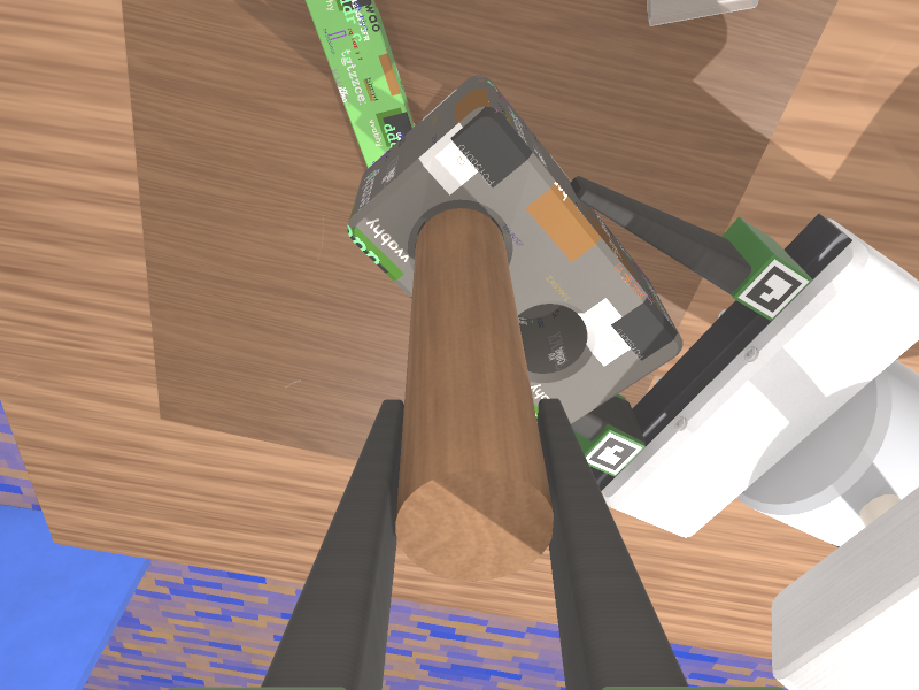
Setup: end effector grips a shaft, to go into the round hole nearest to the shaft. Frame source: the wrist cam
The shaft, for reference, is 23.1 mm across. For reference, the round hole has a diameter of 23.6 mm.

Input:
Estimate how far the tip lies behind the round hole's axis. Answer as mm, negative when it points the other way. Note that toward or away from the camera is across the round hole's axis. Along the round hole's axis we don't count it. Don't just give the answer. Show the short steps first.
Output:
Tip at (460, 250), round hole at (460, 250)
Gap along the axis ≈ 2.2 mm
Pushed straight in, it lands at (460, 247)
Its miss has a component of 3.2 px toward the viewer
Scale that way ≈ 3.52 px/mm
Offset = 3.2 / 3.52 = 0.9 mm
Final answer: -0.9

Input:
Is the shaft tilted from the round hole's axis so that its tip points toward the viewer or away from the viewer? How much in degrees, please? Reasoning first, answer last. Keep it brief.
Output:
If it were straight, the shaft would be seen about 24° from end-on
It's seen about 25° from end-on
Its rear end leans 25 - 24 = 1° away from the viewer, so its tip points toward the viewer
Final answer: Toward, 1 deg
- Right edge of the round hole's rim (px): (505, 247)
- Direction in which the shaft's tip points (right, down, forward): [-0.02, -0.54, 0.84]
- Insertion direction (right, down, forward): [-0.02, -0.53, 0.85]
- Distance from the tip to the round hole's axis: 0.9 mm
